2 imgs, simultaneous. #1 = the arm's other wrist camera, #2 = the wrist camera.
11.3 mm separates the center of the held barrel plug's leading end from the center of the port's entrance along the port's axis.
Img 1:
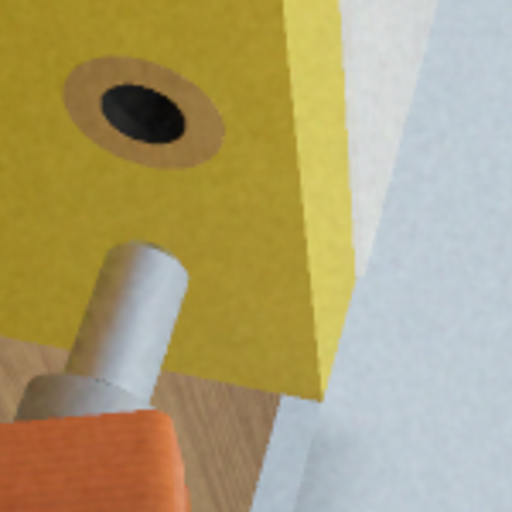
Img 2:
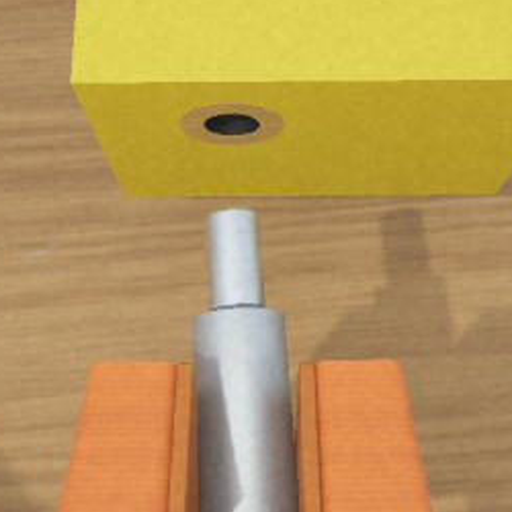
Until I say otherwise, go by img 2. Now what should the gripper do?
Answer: Tilt the held barrel plug's rear end 3.7 deg left, pivoting on its tip. Shift the held barrel plug 4.1 mm away from the camera. Then push it straight in.
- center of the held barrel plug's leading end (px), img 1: (150, 257)
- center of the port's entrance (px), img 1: (142, 114)
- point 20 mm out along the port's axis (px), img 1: (44, 358)
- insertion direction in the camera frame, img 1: [0.33, -0.77, 0.55]
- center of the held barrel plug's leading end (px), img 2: (231, 210)
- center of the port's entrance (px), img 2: (231, 124)
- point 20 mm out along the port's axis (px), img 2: (230, 303)
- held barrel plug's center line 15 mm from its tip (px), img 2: (240, 358)
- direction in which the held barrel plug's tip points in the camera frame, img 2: [-0.07, -0.94, 0.33]
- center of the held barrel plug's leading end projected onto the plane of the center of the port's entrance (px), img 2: (232, 109)
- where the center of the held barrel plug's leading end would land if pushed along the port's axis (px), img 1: (200, 124)
